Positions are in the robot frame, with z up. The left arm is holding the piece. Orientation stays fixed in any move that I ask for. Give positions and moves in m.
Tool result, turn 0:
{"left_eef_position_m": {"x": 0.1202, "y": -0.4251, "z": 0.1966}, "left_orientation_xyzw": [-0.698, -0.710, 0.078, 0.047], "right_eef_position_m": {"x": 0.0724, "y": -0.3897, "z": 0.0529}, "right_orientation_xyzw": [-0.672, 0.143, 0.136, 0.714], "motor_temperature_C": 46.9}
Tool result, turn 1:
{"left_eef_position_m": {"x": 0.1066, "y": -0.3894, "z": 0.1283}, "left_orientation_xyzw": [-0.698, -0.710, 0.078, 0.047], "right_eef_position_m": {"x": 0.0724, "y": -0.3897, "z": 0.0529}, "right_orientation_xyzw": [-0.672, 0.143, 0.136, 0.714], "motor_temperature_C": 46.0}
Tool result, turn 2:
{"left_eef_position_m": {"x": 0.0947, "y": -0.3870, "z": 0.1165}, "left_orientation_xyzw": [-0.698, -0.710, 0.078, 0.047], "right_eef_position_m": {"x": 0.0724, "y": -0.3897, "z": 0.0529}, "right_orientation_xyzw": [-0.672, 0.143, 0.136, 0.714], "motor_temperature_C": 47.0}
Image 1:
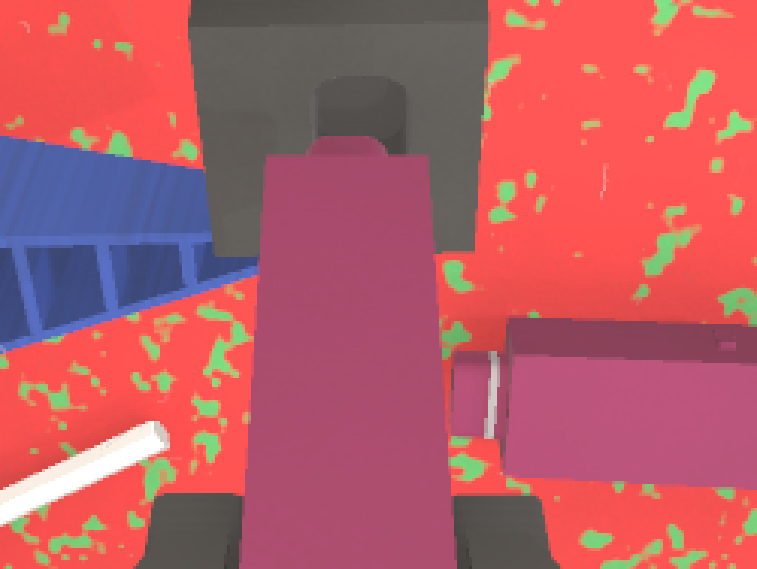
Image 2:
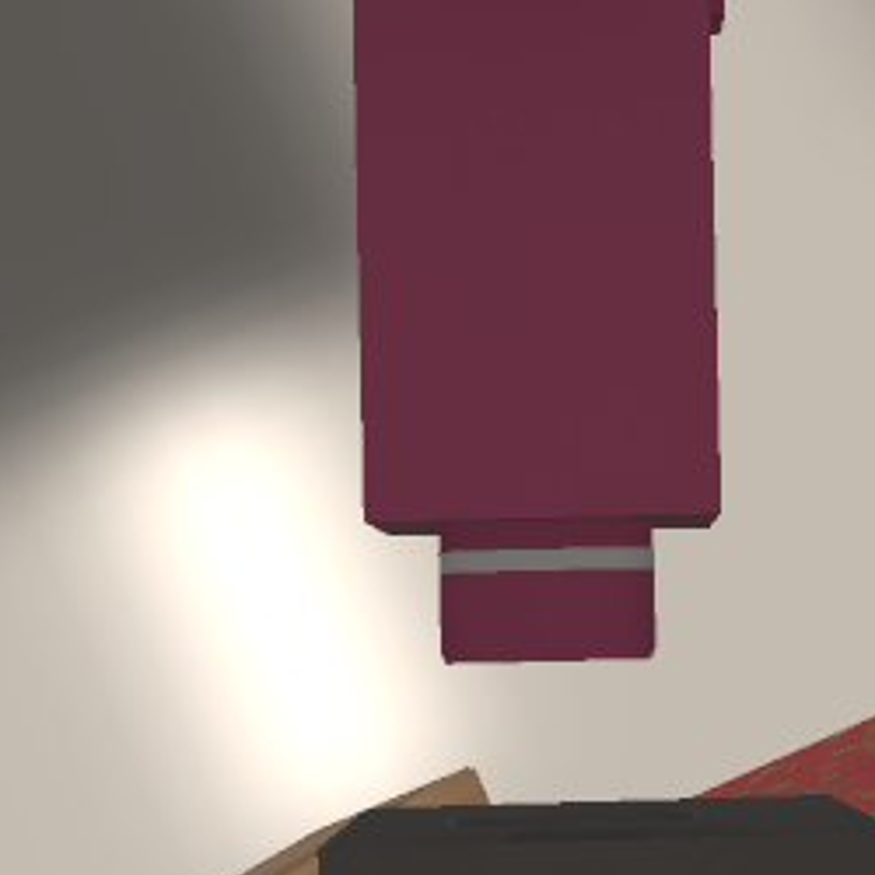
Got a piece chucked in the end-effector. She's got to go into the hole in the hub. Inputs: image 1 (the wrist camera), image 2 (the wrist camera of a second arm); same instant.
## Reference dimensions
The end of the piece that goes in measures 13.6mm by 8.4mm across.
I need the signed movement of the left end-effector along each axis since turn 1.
{"x": -0.0119, "y": 0.0024, "z": -0.0118}

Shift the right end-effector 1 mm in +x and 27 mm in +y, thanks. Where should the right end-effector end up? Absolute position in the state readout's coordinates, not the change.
{"x": 0.0734, "y": -0.3627, "z": 0.0529}
